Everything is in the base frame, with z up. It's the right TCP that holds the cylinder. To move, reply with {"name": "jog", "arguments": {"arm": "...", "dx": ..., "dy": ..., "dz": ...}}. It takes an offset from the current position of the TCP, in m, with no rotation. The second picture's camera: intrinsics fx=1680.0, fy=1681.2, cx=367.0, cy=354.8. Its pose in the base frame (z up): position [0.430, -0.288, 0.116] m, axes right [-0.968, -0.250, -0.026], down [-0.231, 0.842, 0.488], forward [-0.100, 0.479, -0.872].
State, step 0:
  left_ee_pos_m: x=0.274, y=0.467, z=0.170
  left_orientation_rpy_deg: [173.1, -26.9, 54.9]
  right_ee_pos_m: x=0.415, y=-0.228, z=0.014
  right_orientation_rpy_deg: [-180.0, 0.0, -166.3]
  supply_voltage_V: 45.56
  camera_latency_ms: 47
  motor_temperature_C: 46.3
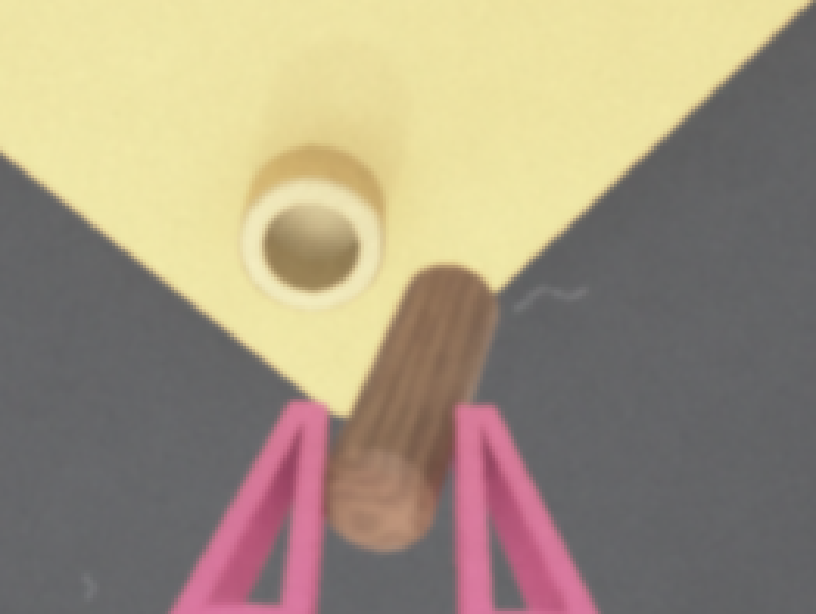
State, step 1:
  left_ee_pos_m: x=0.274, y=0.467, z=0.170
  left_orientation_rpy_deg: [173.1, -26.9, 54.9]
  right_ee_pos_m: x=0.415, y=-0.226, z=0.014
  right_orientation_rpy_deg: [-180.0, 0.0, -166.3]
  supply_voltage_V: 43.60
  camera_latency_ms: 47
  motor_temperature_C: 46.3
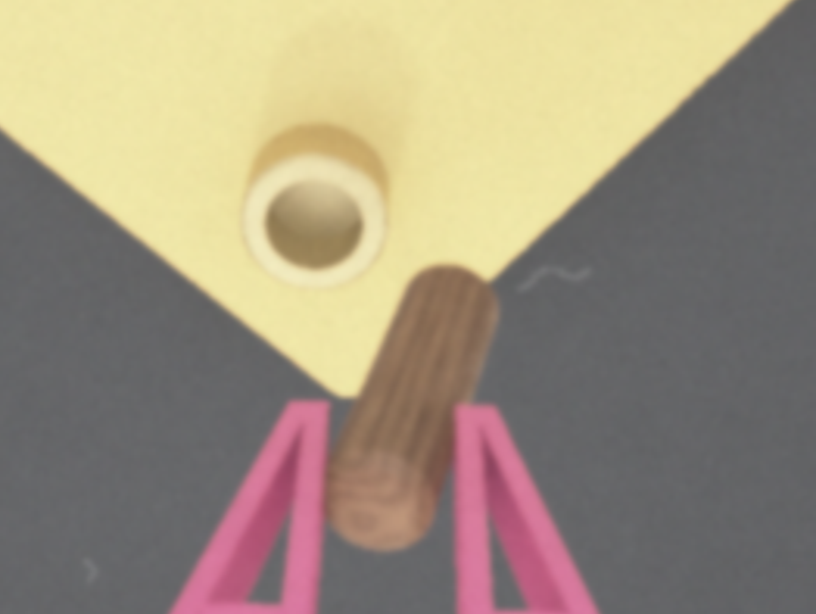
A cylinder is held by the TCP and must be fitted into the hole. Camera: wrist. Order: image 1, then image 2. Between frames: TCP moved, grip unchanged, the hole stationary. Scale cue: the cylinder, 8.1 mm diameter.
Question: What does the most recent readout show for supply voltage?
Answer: 43.60 V
